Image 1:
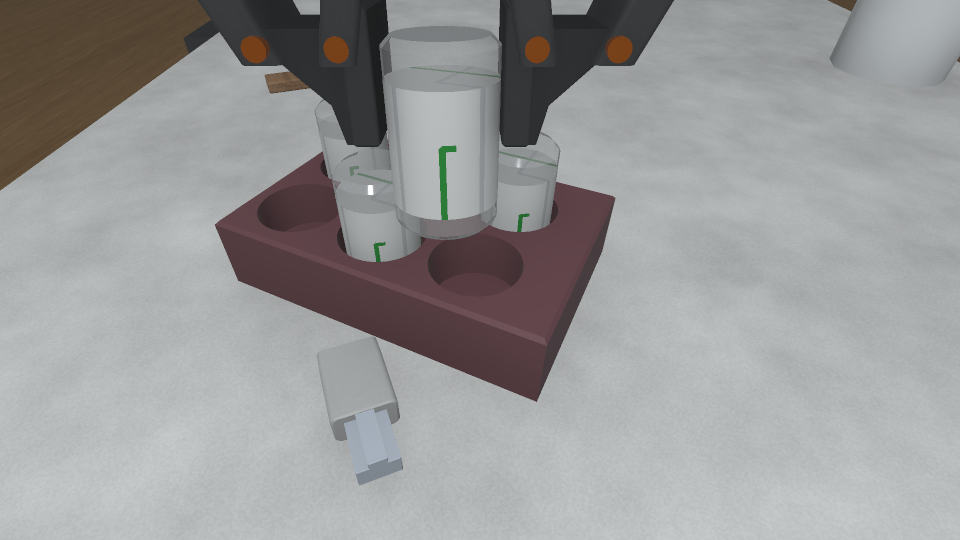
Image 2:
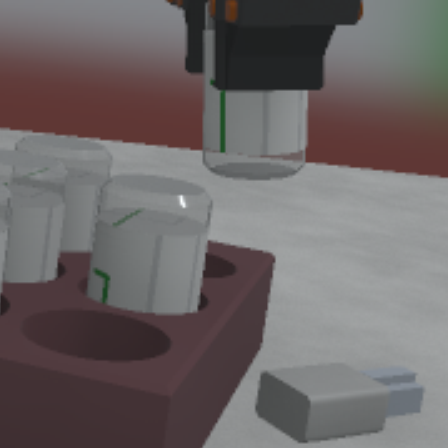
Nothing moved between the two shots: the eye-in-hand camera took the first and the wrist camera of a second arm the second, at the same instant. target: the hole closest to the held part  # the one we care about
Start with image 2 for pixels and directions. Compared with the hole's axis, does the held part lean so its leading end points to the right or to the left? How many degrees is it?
right, 7°
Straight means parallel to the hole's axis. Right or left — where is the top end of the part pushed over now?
It is pushed over to the left.
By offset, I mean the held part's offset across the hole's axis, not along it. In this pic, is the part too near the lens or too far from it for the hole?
Too near
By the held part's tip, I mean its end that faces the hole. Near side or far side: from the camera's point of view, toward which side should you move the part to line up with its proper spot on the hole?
Far side
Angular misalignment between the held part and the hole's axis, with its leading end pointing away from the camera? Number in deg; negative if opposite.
3
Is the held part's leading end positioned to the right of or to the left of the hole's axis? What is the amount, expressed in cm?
right, 1.5 cm
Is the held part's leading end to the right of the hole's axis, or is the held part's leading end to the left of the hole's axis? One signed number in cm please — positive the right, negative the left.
1.5
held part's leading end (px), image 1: (446, 218)
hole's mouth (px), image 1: (475, 262)
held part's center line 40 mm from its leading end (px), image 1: (441, 46)
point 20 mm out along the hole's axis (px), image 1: (476, 209)
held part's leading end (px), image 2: (253, 170)
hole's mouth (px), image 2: (179, 261)
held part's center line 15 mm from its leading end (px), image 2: (255, 110)
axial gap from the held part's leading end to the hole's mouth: 2.6 cm
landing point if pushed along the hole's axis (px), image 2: (237, 274)
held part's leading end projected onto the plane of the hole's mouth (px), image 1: (448, 293)
